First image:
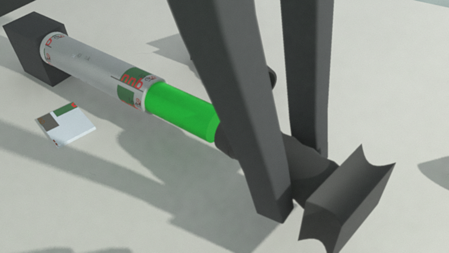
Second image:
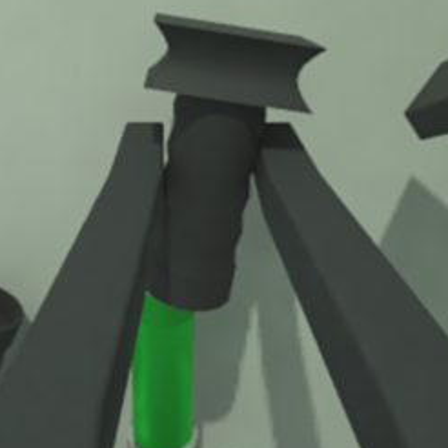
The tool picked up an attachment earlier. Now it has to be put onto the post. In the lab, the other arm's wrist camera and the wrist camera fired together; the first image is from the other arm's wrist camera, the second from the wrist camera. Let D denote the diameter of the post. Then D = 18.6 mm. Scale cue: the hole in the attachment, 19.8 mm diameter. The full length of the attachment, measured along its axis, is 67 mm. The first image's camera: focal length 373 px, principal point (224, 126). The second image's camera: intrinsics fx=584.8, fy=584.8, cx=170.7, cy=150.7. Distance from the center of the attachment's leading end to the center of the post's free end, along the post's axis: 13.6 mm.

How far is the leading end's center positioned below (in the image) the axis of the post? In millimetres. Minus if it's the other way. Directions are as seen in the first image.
-2.3

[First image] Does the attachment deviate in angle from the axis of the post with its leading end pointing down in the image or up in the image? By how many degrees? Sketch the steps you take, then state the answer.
Leading end at (231, 127)
50 mm back along its center line: (323, 188)
If it were straight, that would be at (333, 176)
The difference has a component of 15.0 px down in the image
At about 2.52 px/mm, that's 15.0 / 2.52 = 6.0 mm
Its rear end leans asin(6.0 / 50) = 7° that way, so its leading end points up in the image
=> up, 7°

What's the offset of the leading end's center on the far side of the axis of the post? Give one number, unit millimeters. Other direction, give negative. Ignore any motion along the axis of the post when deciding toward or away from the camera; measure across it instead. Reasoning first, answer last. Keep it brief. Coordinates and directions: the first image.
The first image: leading end at (231, 127), post at (217, 126)
The second image: leading end at (186, 287), post at (162, 309)
Let g be the gap along the axis, d the offset away from the first image's camera, and s the offset downward in the first image
s ≈ -2.3 mm
In the first image it looks 6.2 mm out along the axis: 0.89 g + 0.45 d = 6.2
In the second image it looks 6.4 mm across the axis (right is positive): -0.62 d + 0.79 s = 6.4
Solving: g = 13.7 mm, d = -13.3 mm
=> -13.3

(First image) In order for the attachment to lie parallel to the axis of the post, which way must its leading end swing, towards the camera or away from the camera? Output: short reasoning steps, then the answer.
If it were straight, the attachment would be seen about 65° from end-on
It's seen about 60° from end-on
Its rear end leans 65 - 60 = 5° towards the camera, so its leading end points away from the camera
=> towards

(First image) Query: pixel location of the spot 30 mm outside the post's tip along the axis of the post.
(268, 150)

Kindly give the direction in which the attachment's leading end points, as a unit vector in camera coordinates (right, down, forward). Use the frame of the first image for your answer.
[-0.71, -0.47, 0.52]

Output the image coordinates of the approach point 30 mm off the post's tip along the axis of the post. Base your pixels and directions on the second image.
(161, 211)

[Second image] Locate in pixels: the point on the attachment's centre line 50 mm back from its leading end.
(221, 101)

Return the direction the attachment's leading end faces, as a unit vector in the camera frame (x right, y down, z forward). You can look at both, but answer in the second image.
[-0.16, 0.95, 0.29]

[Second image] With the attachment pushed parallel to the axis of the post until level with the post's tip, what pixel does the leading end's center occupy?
(186, 332)

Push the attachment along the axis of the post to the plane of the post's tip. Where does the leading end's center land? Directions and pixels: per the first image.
(207, 116)
